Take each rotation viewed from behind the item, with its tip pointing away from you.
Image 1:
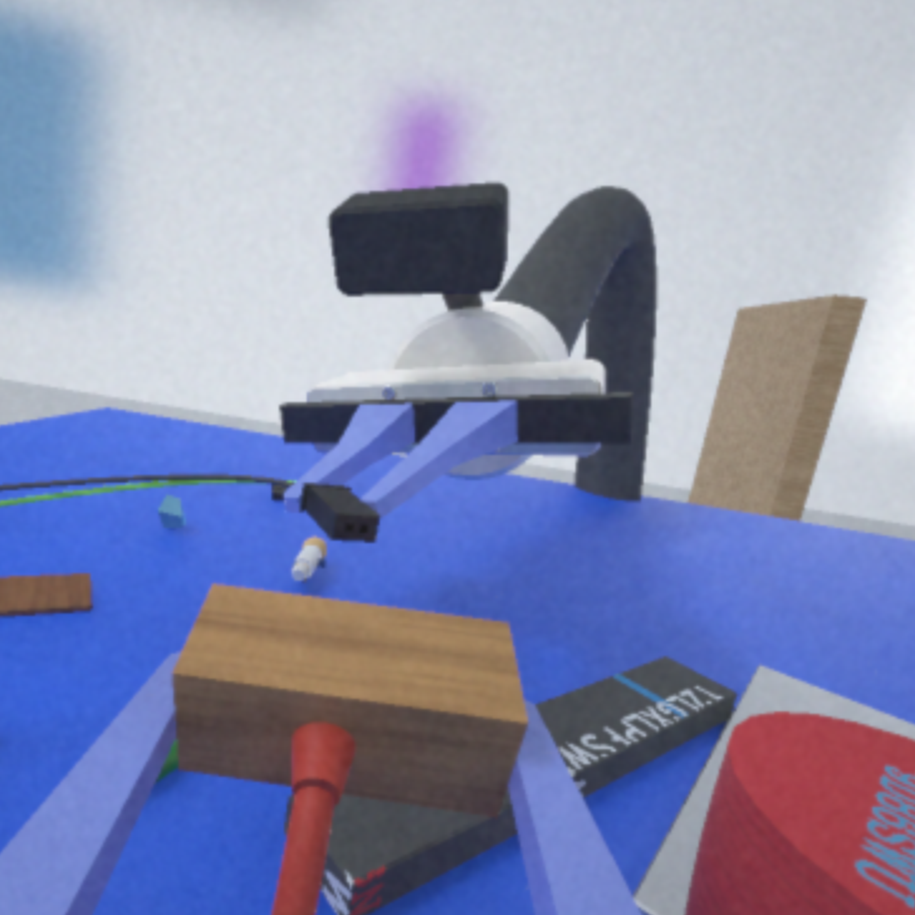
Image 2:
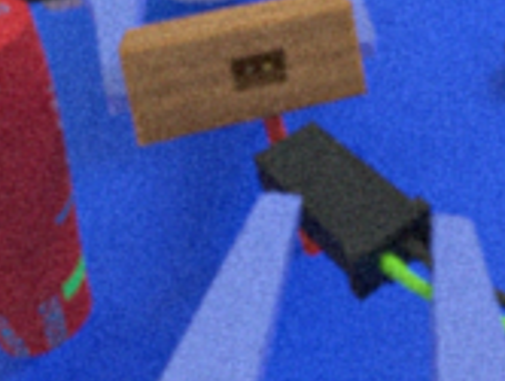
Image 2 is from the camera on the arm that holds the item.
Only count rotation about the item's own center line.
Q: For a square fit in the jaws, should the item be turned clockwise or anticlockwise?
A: clockwise
